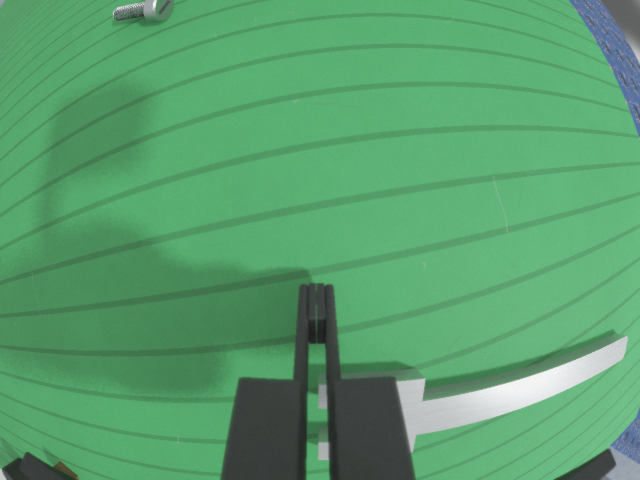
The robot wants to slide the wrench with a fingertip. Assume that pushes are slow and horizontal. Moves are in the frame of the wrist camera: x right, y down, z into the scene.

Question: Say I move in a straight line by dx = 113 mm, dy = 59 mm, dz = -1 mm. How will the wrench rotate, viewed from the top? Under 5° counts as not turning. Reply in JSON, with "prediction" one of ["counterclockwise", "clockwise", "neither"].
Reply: {"prediction": "neither"}

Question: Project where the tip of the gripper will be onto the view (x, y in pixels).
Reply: (539, 393)
